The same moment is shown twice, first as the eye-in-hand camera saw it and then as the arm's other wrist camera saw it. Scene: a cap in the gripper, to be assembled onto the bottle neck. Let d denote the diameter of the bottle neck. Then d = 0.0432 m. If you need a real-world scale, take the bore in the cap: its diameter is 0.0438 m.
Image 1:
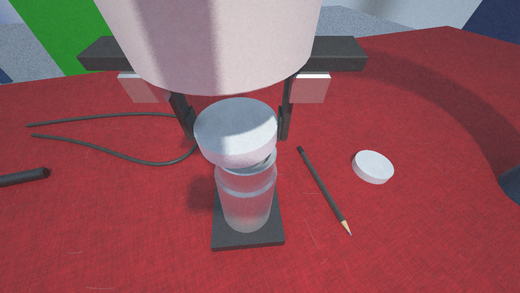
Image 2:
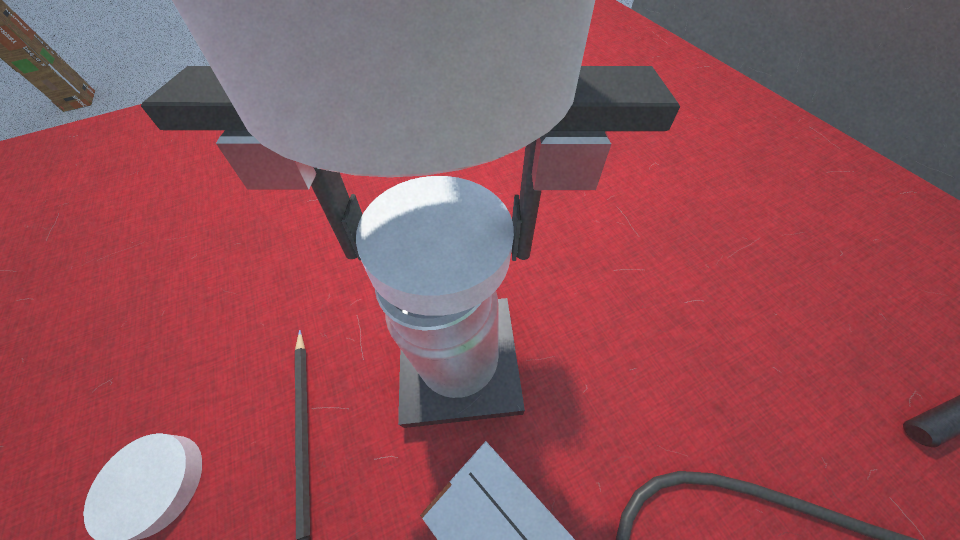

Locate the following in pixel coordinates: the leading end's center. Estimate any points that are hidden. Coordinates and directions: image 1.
(238, 136)
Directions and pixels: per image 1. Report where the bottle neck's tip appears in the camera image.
(245, 148)
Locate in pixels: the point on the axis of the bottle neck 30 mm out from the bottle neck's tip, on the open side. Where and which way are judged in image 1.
(244, 112)
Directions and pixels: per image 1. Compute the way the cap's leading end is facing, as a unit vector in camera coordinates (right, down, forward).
[0.03, 0.65, 0.76]
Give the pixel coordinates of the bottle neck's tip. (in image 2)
(432, 274)
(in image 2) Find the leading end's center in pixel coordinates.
(439, 252)
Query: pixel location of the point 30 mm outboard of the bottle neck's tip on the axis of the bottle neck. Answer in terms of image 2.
(415, 221)
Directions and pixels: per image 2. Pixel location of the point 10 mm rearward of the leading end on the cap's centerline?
(436, 232)
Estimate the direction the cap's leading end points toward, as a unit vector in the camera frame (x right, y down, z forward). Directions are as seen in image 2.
[-0.02, 0.57, 0.82]
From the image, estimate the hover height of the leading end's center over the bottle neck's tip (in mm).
12 mm
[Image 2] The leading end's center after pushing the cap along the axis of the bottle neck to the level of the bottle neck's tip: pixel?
(443, 271)
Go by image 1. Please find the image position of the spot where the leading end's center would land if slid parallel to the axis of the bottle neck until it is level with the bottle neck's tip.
(239, 149)
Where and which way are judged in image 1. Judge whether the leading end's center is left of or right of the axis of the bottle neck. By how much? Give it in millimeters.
Left, 4 mm
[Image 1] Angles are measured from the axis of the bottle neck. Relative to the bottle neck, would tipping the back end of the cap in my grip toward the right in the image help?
Yes
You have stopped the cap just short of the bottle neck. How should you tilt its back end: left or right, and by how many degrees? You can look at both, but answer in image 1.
Right, 4°
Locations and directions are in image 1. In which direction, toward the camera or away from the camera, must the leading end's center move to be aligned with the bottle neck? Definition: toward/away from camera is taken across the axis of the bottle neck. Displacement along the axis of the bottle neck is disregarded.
Away
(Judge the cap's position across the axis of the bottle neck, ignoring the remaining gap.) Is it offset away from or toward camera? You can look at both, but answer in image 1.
Toward
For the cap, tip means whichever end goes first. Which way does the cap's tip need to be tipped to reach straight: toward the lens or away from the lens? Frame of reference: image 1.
Toward the lens, by 2°.
